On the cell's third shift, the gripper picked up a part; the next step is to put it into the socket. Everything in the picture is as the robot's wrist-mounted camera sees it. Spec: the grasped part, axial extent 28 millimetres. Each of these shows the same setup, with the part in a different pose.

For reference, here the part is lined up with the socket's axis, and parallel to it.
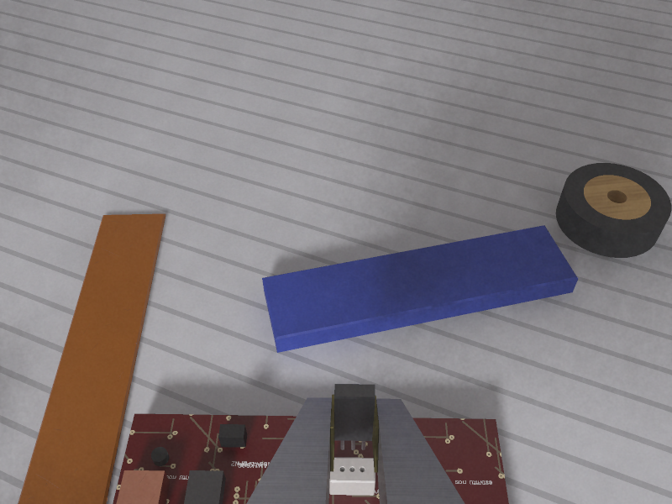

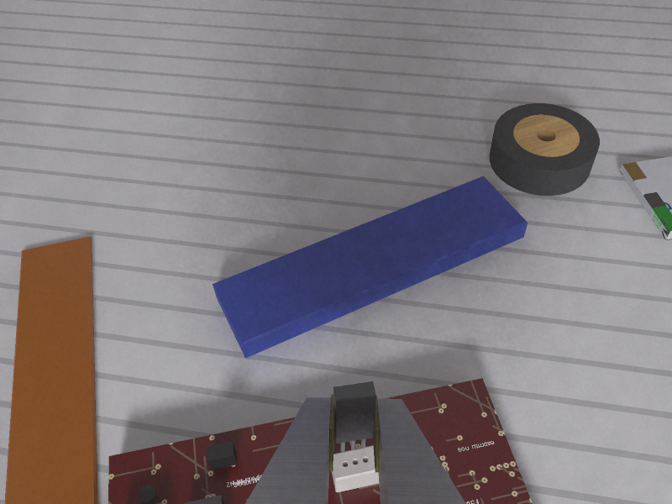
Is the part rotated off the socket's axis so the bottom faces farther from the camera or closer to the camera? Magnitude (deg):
closer, 2°

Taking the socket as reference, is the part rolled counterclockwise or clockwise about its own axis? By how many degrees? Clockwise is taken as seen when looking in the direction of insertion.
clockwise, 2°

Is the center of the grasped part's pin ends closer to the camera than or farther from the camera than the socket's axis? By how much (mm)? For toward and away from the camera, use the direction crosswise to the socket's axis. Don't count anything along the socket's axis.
farther, 1.8 mm
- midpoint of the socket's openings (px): [355, 461]
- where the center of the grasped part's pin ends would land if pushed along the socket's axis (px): [353, 454]
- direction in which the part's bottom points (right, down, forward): [0.01, 0.66, 0.75]

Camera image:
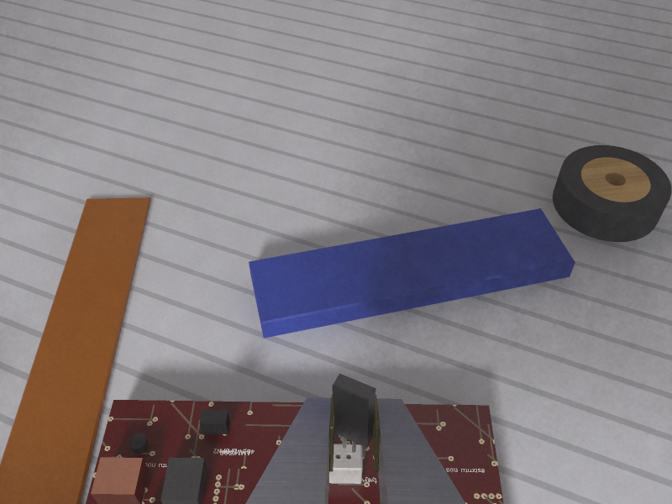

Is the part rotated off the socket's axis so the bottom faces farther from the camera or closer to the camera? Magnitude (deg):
closer, 4°

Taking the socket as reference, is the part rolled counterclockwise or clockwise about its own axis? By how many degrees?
clockwise, 26°

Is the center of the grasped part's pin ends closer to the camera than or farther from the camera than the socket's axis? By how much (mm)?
0.0 mm
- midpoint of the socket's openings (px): [338, 456]
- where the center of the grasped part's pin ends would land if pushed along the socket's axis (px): [353, 456]
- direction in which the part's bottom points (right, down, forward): [0.02, 0.71, 0.71]

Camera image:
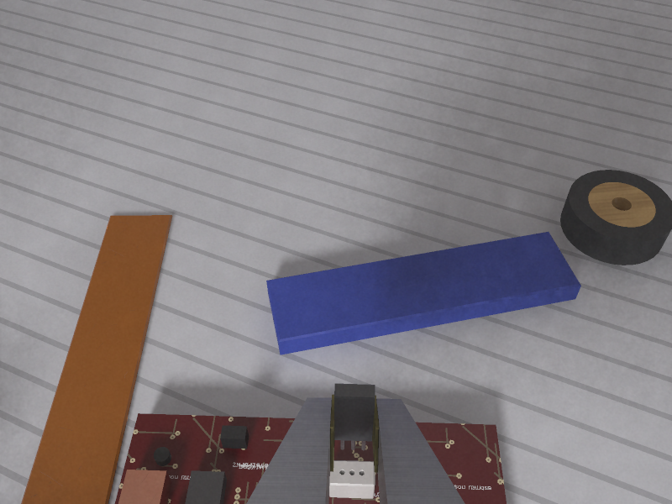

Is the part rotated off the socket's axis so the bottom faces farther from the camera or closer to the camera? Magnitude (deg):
0°

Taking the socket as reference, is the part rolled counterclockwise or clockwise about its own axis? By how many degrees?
0°

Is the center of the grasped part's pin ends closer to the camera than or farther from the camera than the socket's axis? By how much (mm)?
0.0 mm
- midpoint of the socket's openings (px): [352, 472]
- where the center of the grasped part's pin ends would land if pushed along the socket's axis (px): [352, 472]
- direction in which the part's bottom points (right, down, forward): [0.01, 0.66, 0.75]

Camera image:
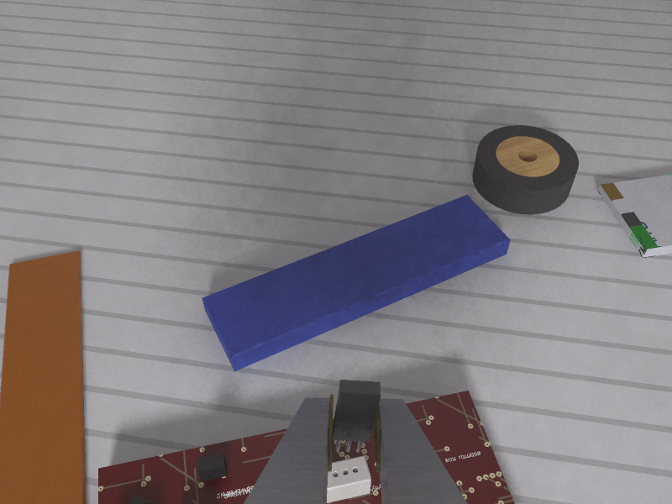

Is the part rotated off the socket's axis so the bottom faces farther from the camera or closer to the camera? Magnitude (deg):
closer, 3°

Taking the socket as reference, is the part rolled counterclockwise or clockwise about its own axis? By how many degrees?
clockwise, 14°

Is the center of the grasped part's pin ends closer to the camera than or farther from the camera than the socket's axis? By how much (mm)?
farther, 2.0 mm
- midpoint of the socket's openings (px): [345, 472]
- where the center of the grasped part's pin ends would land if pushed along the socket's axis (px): [347, 464]
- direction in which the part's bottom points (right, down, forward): [-0.08, 0.70, 0.71]
